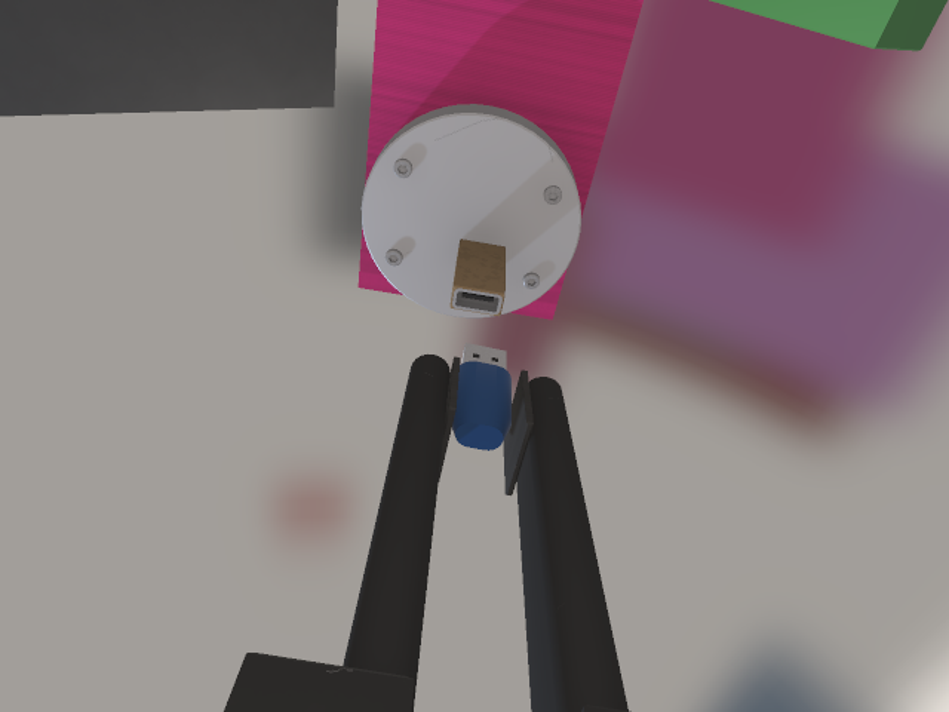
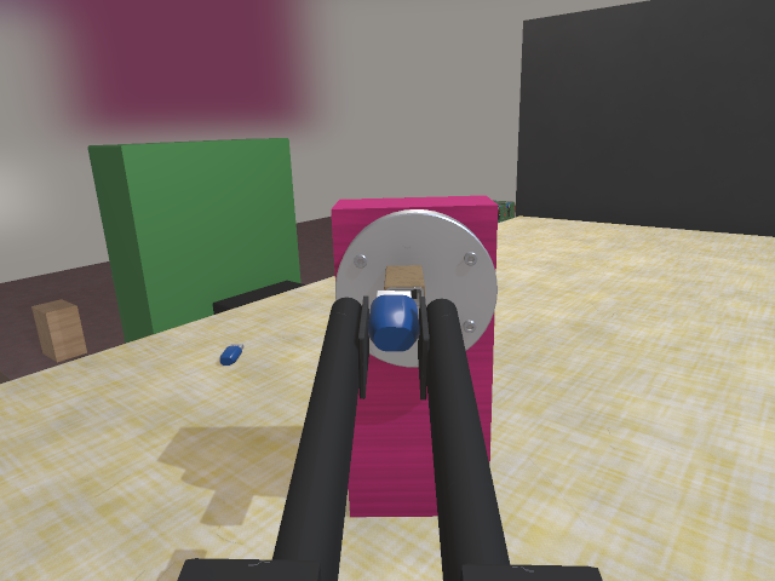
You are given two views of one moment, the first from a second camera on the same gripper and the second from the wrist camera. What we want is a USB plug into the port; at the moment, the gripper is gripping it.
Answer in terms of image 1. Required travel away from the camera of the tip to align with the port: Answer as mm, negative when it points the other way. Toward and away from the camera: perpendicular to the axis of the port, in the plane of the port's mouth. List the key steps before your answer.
Image 1: tip at (484, 352), port at (477, 301)
Image 2: tip at (393, 296), port at (404, 296)
Let g be the gap along the axis, d the offset away from image 1's camera, and s the offset to the right in image 1
s ≈ 3.2 mm
In image 1 it looks 14.3 mm out along the axis: 0.52 g + 0.85 d - 0.01 s = 14.3
In image 2 it looks 0.0 mm out along the axis: 0.31 g - 0.95 d + 0.1 s = 0.0
Solving: g = 17.6 mm, d = 6.1 mm
=> -6.1
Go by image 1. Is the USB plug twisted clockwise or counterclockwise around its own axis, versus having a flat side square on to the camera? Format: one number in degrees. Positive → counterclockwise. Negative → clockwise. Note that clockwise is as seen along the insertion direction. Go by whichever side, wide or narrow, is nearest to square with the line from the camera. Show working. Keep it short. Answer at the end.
Across its tip, its midline runs from (464, 348) to (505, 357)
Square to the camera, that would run from (463, 351) to (505, 354)
So it's rolled about 9° clockwise
=> -9
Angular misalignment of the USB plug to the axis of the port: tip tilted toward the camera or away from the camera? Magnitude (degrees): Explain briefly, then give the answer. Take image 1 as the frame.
If it were straight, the USB plug would be seen about 36° from end-on
It's seen about 34° from end-on
Its back end leans 36 - 34 = 2° toward the camera, so its tip points away from the camera
=> away, 2°
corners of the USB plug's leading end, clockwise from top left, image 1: (465, 342), (506, 350), (503, 363), (462, 355)
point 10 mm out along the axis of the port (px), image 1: (475, 319)
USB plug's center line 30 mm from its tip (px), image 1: (480, 420)
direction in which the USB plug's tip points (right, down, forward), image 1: [0.05, -0.56, 0.83]
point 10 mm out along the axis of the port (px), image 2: (404, 304)
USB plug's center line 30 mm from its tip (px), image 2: (393, 330)
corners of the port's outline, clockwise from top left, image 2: (388, 290), (421, 289), (421, 302), (388, 303)
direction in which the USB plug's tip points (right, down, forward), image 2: [0.01, -0.33, 0.94]
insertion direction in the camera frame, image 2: [0.02, -0.30, 0.96]
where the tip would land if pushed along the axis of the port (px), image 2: (394, 282)
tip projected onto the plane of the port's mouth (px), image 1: (486, 319)
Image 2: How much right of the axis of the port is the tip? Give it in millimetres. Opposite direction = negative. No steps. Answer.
-4.0
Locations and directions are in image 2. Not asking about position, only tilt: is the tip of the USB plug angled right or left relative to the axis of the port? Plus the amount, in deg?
left, 1°
